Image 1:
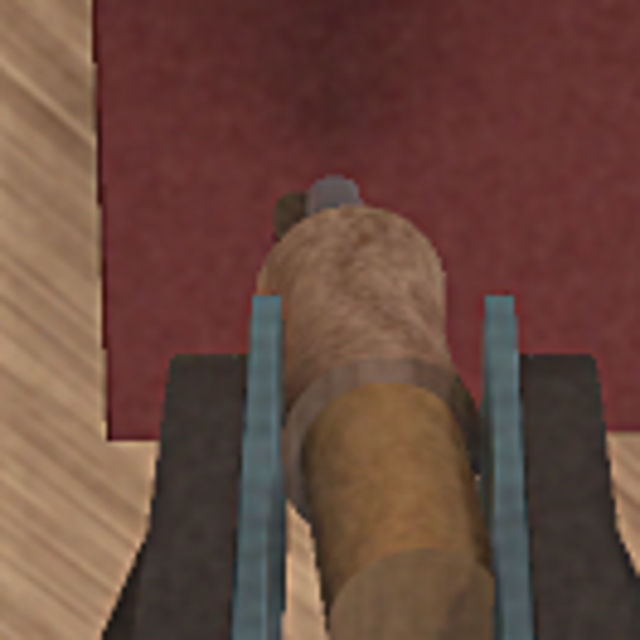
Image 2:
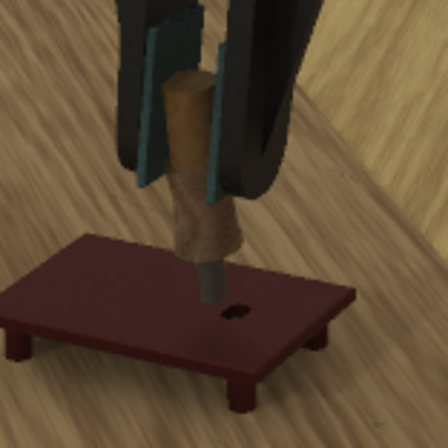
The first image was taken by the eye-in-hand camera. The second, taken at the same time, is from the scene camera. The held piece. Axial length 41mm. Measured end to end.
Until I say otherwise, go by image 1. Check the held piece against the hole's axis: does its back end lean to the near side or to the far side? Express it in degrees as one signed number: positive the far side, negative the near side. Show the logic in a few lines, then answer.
If it were straight, the held piece would be seen about 36° from end-on
It's seen about 32° from end-on
Its back end leans 36 - 32 = 4° to the near side, so its leading end points to the far side
Final answer: -4
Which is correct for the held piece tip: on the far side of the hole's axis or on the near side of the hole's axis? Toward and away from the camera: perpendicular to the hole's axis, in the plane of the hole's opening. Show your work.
Image 1: leading end at [332, 212], hole at [304, 229]
Image 2: leading end at [214, 297], hole at [235, 312]
Let g be the gap along the axis, d the offset away from image 1's camera, and s the offset to the right in image 1
s ≈ 2.0 mm
In image 1 it looks -1.0 mm out along the axis: 0.59 g + 0.8 d - 0.01 s = -1.0
In image 2 it looks 2.7 mm out along the axis: 0.91 g + 0.38 d + 0.17 s = 2.7
Solving: g = 4.5 mm, d = -4.5 mm
Final answer: Near side
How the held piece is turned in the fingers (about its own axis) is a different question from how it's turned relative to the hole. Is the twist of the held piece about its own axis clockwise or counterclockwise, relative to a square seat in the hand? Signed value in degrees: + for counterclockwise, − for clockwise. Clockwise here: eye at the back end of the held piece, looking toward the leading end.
+1
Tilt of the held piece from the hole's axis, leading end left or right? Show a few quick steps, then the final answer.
Leading end at [332, 212]
30 mm back along its center line: [389, 489]
If it were straight, that would be at [355, 526]
The difference has a component of 36.3 px right
At about 17.8 px/mm, that's 36.3 / 17.8 = 2.0 mm
Its back end leans asin(2.0 / 30) = 4° that way, so its leading end points left
Final answer: Left
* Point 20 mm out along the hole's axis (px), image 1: [314, 420]
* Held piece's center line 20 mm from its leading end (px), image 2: [202, 194]
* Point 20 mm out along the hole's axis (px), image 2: [235, 207]
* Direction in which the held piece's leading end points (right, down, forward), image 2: [0.11, 0.91, 0.41]
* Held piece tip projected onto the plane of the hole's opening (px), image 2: [214, 320]
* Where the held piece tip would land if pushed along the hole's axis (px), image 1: [330, 173]
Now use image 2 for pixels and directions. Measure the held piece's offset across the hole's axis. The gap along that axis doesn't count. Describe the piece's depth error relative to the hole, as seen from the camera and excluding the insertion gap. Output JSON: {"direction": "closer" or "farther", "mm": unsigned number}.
{"direction": "closer", "mm": 3.3}
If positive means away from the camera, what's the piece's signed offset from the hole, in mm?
-3.3 mm
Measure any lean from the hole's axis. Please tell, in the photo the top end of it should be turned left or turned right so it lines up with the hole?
right
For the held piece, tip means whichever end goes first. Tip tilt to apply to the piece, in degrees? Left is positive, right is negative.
+5°
